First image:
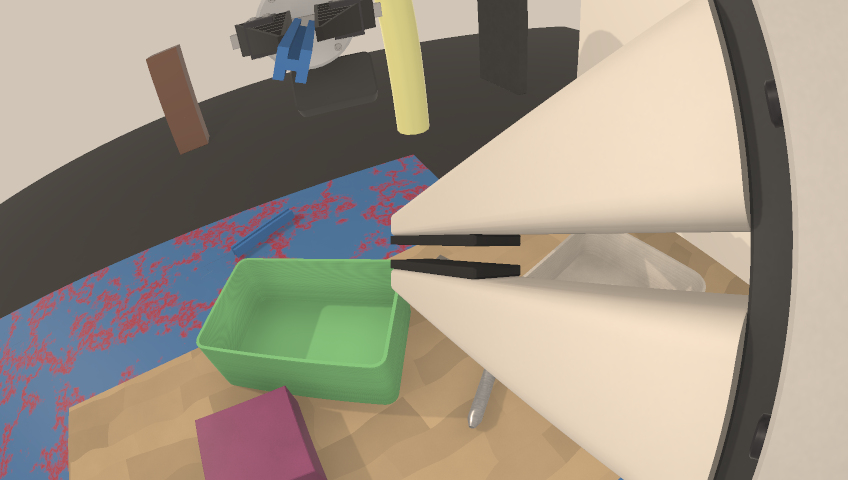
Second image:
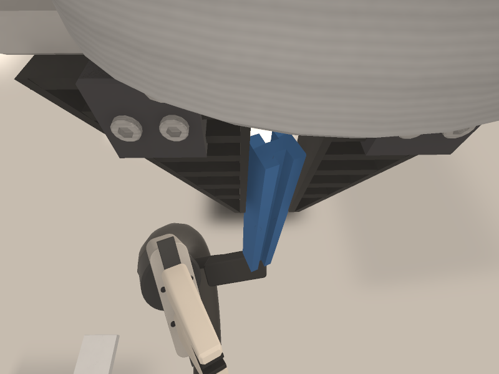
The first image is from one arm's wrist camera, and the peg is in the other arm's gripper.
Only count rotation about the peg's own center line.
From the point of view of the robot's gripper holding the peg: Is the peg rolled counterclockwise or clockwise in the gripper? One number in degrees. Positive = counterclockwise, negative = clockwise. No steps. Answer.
22
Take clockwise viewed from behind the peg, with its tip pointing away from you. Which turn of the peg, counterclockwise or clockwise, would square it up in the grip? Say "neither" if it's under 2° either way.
Clockwise
